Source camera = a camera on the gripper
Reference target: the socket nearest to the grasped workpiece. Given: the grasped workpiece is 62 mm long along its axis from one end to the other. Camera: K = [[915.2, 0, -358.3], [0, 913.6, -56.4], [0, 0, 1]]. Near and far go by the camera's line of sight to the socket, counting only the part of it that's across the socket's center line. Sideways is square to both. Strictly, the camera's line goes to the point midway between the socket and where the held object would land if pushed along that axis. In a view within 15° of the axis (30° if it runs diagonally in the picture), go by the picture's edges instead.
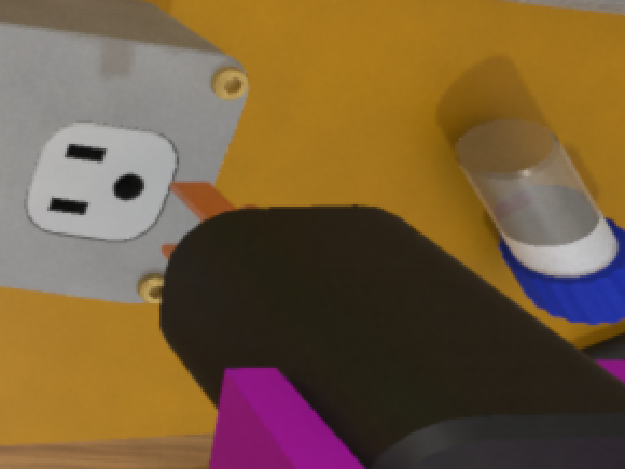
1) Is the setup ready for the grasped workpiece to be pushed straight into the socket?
Not yet. Turn the grasped workpiece 11° clockwise, as seen from its rear end. Move the grasped workpiece 11.2 mm left and 2.8 mm away from the camera. Then guide it straight in.
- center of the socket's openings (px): (101, 183)
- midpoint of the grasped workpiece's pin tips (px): (212, 215)
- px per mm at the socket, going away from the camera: 4.2

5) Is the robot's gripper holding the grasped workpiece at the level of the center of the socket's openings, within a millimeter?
no
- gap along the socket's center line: 26.3 mm
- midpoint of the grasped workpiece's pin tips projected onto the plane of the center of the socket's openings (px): (137, 141)
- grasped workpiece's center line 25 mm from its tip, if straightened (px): (308, 309)
